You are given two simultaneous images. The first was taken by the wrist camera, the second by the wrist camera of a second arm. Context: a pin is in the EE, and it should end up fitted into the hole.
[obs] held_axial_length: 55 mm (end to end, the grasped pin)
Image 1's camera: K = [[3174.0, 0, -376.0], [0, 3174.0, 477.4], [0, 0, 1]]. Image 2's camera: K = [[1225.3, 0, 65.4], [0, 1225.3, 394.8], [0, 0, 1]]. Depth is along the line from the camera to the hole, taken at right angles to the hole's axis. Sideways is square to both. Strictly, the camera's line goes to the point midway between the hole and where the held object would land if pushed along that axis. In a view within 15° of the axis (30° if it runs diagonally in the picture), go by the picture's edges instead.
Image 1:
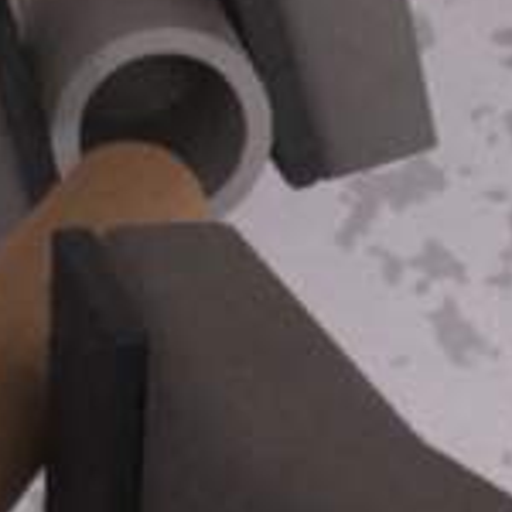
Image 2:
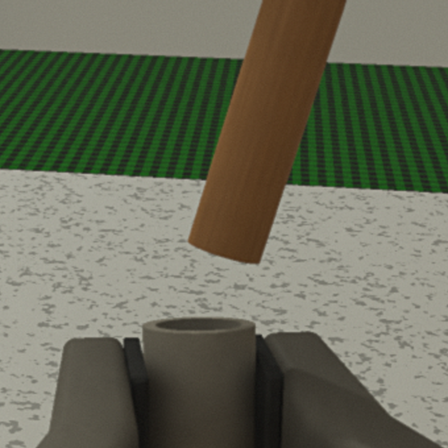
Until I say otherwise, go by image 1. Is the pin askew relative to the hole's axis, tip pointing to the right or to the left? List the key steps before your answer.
Tip at [132, 214]
30 mm back along its center line: [11, 363]
If it were straight, that would be at [185, 376]
The difference has a component of 159.9 px to the left
At about 18.63 px/mm, that's 159.9 / 18.63 = 8.6 mm
Its back end leans asin(8.6 / 30) = 17° that way, so its tip points to the right
So: Right
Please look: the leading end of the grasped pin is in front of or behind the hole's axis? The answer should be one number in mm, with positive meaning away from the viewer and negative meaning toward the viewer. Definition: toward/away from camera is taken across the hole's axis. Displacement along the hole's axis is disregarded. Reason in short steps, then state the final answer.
Image 1: tip at [132, 214], hole at [162, 134]
Image 2: tip at [223, 251], hole at [198, 324]
Let g be the gap along the axis, d the offset away from image 1's camera, and s the offset to the right in image 1
s ≈ -3.5 mm
In image 1 it looks 4.0 mm out along the axis: 0.29 g + 0.96 d + 0.03 s = 4.0
In image 2 it looks 9.1 mm out along the axis: 0.99 g + 0.14 d - 0.03 s = 9.1
Solving: g = 8.9 mm, d = 1.6 mm
So: 1.6
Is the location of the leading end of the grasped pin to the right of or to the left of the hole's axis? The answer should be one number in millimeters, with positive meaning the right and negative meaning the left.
-3.5
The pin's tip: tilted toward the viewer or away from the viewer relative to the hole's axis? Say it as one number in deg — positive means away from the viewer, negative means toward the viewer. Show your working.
Tip at [132, 214]
30 mm back along its center line: [11, 363]
If it were straight, that would be at [185, 376]
The difference has a component of 62.2 px toward the viewer
At about 17.29 px/mm, that's 62.2 / 17.29 = 3.6 mm
Its back end leans asin(3.6 / 30) = 7° that way, so its tip points away from the viewer
So: 7
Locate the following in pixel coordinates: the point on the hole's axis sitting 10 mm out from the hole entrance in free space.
[179, 177]
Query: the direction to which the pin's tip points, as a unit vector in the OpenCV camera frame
[0.36, -0.34, 0.87]
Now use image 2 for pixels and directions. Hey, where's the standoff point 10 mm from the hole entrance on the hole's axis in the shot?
[198, 244]
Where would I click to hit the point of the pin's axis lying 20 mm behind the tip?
[274, 94]
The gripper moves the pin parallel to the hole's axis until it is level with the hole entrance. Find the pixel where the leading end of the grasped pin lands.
[223, 321]
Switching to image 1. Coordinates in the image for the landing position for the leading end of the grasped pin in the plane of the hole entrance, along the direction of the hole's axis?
[119, 175]
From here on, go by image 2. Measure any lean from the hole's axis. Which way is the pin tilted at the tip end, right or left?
Left
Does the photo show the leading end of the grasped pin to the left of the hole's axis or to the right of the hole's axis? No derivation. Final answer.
Right
